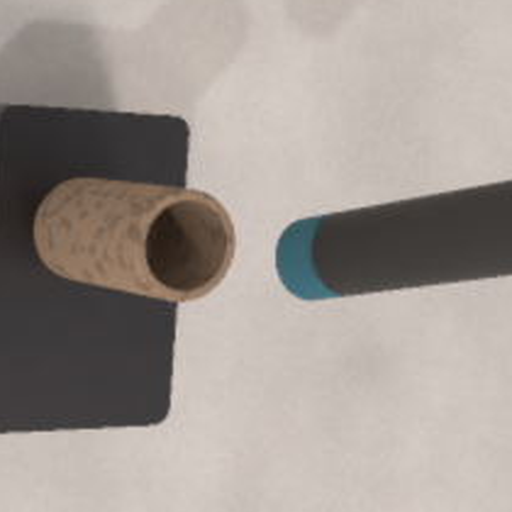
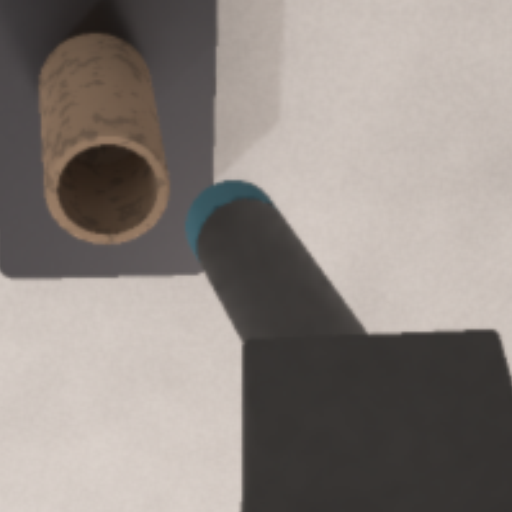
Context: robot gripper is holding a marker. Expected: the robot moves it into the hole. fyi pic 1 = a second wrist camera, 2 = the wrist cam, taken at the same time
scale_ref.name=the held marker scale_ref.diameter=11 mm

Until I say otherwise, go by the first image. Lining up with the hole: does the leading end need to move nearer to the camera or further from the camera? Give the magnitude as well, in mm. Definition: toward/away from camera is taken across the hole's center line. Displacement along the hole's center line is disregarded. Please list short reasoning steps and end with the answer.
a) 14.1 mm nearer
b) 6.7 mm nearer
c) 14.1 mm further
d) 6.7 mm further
The first image: leading end at (305, 260), hole at (186, 245)
The second image: leading end at (230, 222), hole at (107, 190)
Let g be the gap along the axis, d the offset away from the first image's camera, and s the offset downward in the first image
s ≈ -0.6 mm
In the first image it looks 15.7 mm out along the axis: 0.47 g + 0.88 d = 15.7
In the second image it looks 13.8 mm across the axis (right is positive): 0.97 d - 0.22 s = 13.8
Solving: g = 7.0 mm, d = 14.1 mm
=> a
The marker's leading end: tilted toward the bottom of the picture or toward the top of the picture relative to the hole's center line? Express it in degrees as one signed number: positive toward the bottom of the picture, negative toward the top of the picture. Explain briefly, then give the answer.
Leading end at (305, 260)
30 mm back along its center line: (450, 237)
If it were straight, that would be at (436, 281)
The difference has a component of 45.6 px toward the top of the picture
At about 8.33 px/mm, that's 45.6 / 8.33 = 5.5 mm
Its tail end leans asin(5.5 / 30) = 11° that way, so its leading end points toward the bottom of the picture
=> 11
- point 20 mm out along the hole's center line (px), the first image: (263, 258)
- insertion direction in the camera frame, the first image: [-0.63, 0.00, 0.78]
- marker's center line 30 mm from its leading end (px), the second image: (282, 305)
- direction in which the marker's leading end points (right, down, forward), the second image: [-0.24, -0.36, 0.90]
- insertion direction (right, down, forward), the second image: [-0.16, -0.52, 0.84]
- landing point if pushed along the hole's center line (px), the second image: (224, 197)
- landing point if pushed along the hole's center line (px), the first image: (278, 255)
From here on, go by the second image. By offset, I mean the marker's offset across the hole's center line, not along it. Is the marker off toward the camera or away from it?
away
